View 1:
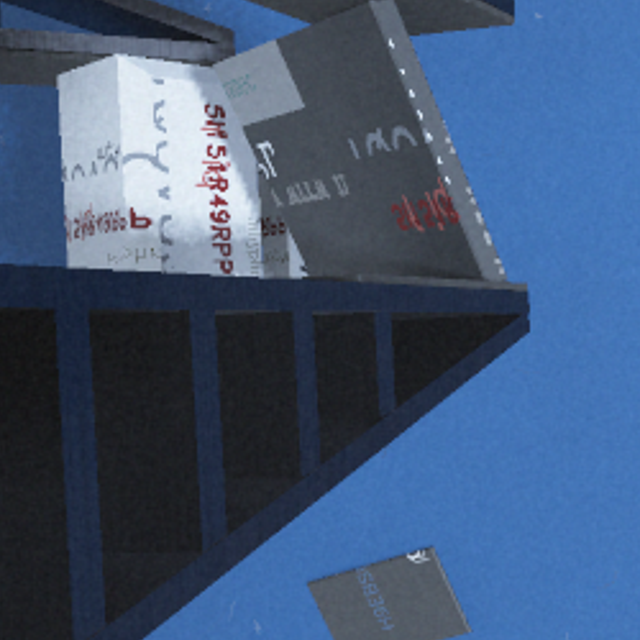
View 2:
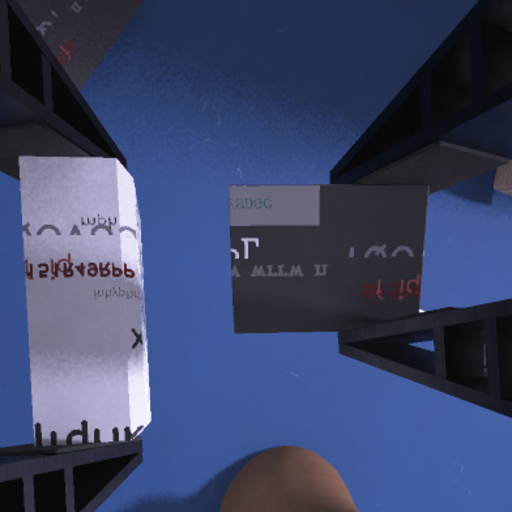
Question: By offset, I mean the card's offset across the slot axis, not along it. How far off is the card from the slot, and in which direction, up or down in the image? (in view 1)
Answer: 9.8 mm up

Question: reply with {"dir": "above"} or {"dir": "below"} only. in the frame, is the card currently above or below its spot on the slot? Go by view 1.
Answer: {"dir": "above"}

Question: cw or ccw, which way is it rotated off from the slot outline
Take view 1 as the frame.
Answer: ccw

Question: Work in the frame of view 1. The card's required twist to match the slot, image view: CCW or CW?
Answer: CW

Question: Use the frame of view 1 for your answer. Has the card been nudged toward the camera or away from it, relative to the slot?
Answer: Toward it

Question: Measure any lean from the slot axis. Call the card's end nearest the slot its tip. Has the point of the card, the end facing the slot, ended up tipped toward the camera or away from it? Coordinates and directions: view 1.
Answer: Away from it

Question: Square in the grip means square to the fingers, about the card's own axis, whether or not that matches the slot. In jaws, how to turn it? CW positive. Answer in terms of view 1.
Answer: +23°

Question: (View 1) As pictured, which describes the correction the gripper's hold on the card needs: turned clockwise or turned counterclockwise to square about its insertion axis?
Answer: It needs to be turned clockwise.
